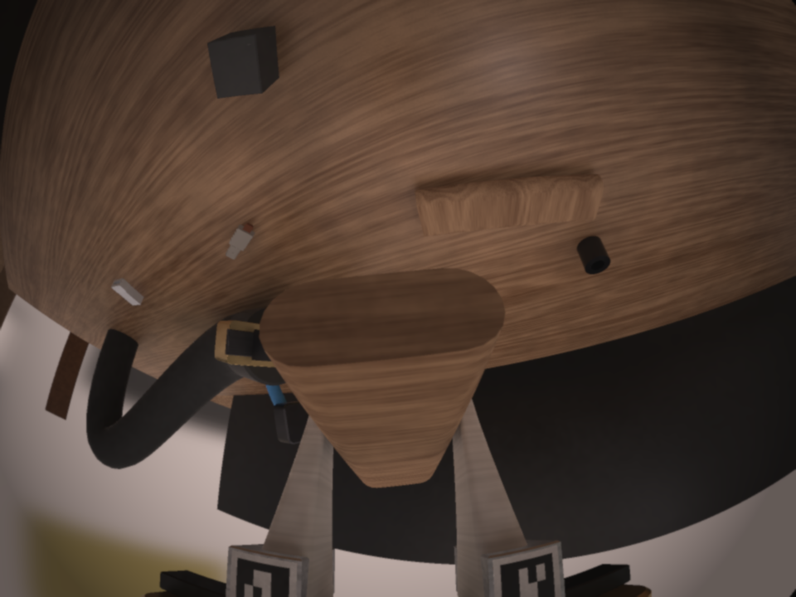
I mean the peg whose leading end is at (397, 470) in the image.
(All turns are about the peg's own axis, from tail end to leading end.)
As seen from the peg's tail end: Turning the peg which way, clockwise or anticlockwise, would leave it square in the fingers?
clockwise
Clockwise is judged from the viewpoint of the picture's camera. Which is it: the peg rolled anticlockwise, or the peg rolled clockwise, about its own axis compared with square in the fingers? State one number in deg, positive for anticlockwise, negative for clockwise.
5.4
